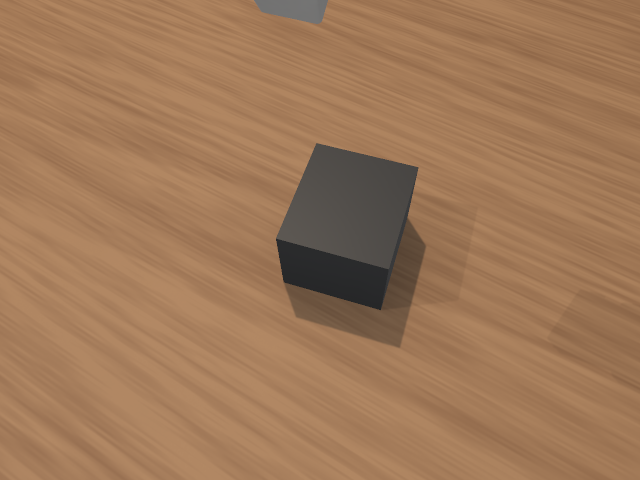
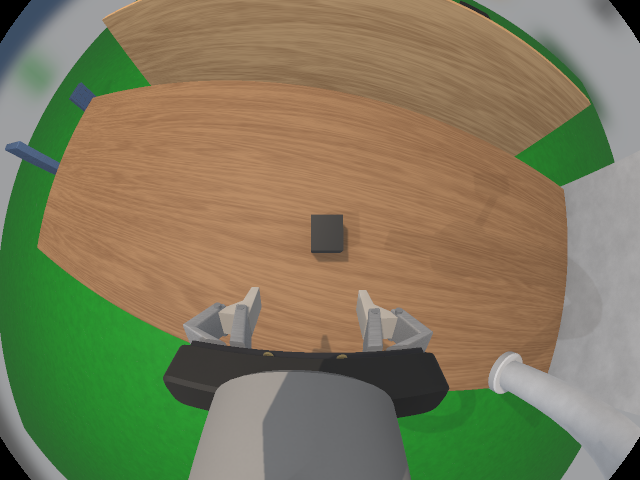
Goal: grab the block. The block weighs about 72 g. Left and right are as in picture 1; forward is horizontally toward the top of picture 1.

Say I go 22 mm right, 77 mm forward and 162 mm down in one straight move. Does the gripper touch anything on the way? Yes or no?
Yes
